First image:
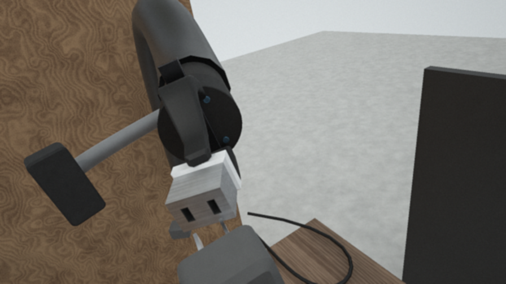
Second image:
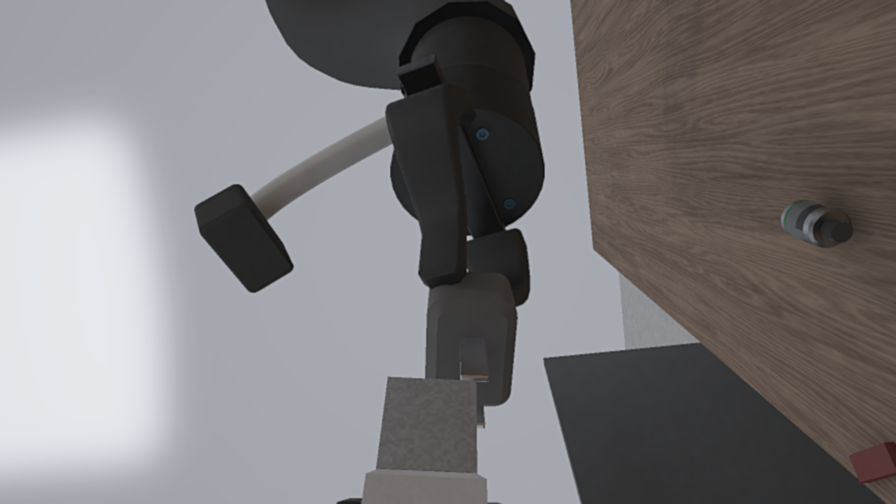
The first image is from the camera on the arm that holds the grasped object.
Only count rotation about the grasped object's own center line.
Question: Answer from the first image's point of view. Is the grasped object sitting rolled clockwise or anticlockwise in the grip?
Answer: Anticlockwise
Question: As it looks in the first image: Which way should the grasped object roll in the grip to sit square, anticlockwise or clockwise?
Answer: Clockwise
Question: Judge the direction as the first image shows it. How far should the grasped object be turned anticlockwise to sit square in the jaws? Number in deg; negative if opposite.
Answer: -24.6
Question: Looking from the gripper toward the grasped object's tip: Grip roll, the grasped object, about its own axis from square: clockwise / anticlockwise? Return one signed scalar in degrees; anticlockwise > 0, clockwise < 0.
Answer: 24.6
